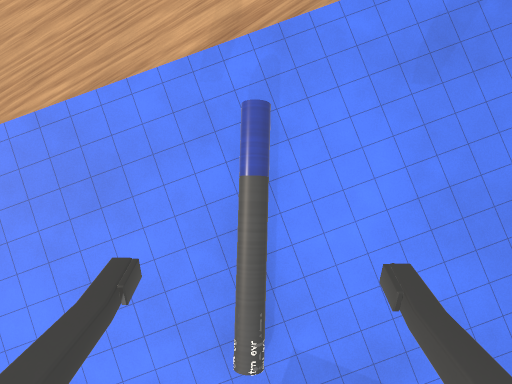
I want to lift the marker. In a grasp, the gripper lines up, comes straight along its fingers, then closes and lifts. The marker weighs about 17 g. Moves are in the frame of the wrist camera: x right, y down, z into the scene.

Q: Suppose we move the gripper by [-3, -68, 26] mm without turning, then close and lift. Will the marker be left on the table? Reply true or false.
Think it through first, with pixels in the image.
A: Open fingertips: [152, 111] and [352, 114]
Their height above the table: 32 mm
Way in: clear.
Between the pads: nothing. They close 15 mm short of it.
Answer: true

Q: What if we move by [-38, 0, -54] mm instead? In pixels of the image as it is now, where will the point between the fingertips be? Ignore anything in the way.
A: [97, 324]

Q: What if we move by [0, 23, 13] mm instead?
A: [259, 315]
